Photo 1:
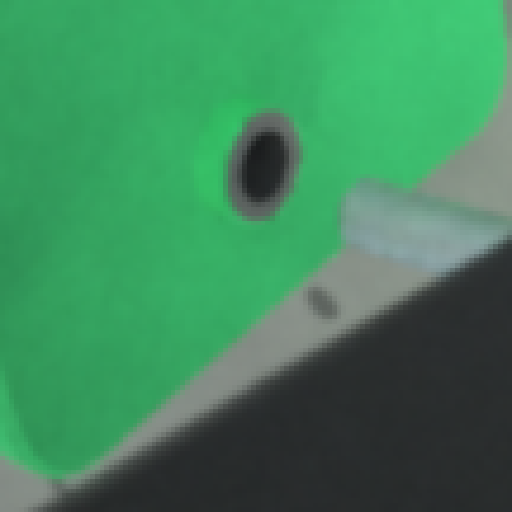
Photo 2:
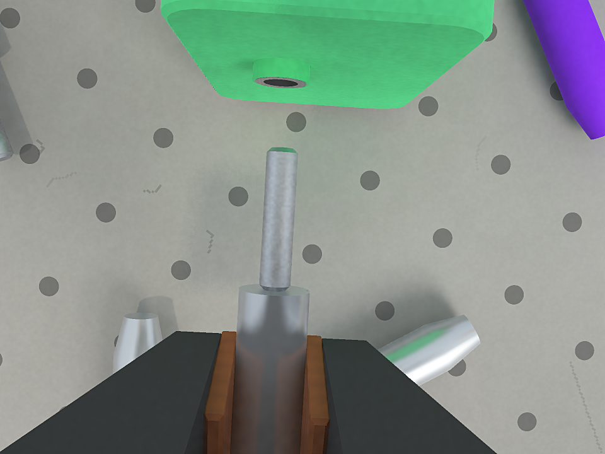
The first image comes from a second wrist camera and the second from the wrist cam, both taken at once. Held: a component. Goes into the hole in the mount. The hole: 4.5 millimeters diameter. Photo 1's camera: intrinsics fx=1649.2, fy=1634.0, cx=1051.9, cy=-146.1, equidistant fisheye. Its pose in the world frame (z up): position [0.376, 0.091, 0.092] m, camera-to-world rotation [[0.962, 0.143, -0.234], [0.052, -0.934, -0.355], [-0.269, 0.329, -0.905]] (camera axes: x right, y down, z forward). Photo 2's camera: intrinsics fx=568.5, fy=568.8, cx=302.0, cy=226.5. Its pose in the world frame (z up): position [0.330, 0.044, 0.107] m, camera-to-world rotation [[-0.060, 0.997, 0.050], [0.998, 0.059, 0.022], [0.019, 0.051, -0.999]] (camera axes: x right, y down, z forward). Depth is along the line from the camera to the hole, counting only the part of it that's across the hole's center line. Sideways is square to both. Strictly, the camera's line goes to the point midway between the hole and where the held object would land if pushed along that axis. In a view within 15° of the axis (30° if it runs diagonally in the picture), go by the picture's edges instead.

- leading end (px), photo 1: (354, 210)
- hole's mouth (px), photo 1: (263, 166)
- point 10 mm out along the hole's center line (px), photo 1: (399, 208)
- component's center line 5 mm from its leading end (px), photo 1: (428, 233)
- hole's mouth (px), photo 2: (280, 82)
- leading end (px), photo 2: (282, 148)
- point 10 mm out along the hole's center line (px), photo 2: (276, 160)
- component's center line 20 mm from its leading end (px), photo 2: (273, 305)
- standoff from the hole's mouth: 8.6 mm
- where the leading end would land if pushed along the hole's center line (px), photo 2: (286, 79)
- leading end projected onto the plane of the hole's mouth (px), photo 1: (237, 172)
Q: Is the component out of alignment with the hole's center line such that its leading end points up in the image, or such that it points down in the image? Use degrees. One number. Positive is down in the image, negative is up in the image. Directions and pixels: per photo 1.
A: 0
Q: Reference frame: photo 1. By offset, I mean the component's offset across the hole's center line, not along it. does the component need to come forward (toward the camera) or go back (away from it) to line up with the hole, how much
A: back, 2.2 mm
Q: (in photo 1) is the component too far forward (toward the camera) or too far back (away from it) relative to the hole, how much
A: too far forward, 2.2 mm
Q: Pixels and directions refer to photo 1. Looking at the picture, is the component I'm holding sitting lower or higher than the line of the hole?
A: lower
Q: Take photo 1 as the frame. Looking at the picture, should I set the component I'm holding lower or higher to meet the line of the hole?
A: higher
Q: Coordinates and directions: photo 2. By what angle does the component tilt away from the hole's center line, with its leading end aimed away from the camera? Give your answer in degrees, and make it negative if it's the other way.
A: 0
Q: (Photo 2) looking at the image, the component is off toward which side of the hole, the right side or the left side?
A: the right side
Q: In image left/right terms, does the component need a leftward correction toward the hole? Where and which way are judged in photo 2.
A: Yes
